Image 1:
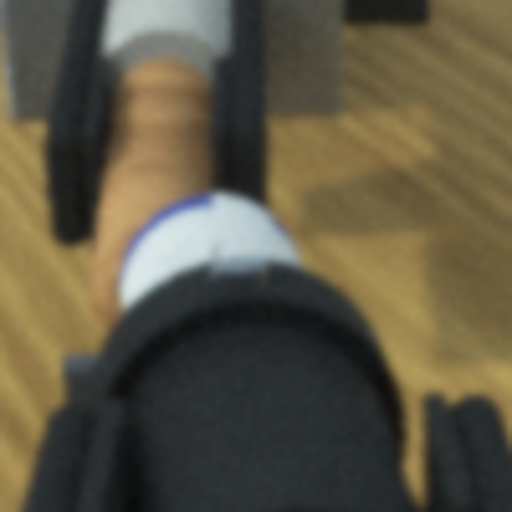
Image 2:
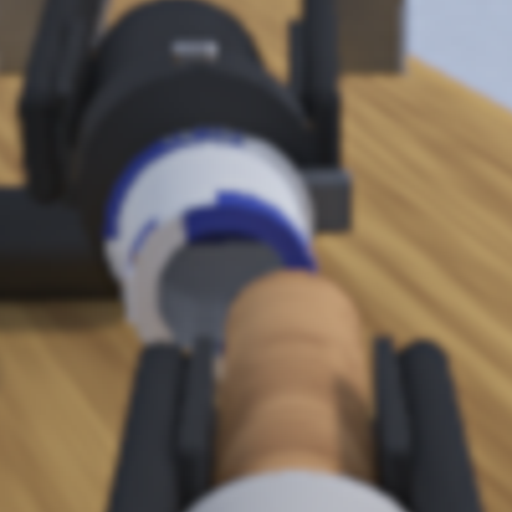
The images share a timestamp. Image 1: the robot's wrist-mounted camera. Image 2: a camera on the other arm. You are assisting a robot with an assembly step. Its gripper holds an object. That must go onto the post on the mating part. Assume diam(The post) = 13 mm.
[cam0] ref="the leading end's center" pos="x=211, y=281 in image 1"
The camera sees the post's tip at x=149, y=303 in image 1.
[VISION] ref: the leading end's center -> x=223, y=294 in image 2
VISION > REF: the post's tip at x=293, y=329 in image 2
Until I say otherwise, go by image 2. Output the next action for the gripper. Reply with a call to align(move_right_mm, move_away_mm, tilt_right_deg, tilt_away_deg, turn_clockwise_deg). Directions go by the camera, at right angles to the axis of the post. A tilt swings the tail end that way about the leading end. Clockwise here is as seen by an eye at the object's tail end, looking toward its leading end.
align(6.8, 2.7, 7, 4, 0)
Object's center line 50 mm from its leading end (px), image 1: x=269, y=510
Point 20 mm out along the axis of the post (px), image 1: x=141, y=398
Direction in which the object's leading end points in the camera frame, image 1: [-0.16, -0.53, 0.84]
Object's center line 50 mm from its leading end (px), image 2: x=189, y=134
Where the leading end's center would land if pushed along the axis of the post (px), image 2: x=223, y=299
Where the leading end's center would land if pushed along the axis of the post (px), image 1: x=211, y=275
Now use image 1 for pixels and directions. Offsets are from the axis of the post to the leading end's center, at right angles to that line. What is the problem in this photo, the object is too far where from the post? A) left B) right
B
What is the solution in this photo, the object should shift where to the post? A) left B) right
A
